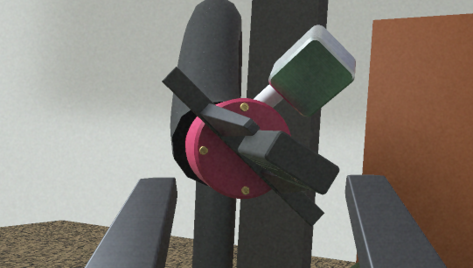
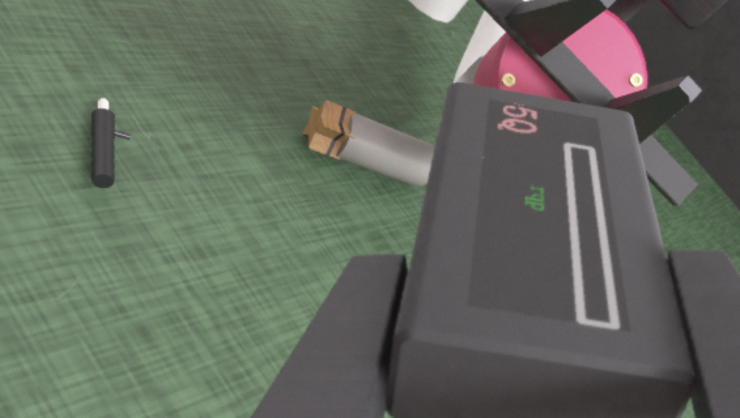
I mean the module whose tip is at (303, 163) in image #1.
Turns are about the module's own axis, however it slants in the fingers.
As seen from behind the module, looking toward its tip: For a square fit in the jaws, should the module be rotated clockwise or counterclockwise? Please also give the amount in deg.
counterclockwise, 12°
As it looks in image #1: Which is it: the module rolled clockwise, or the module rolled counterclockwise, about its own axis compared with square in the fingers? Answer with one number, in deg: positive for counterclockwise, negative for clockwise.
12
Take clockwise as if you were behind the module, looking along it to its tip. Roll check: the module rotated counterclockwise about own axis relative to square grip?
no
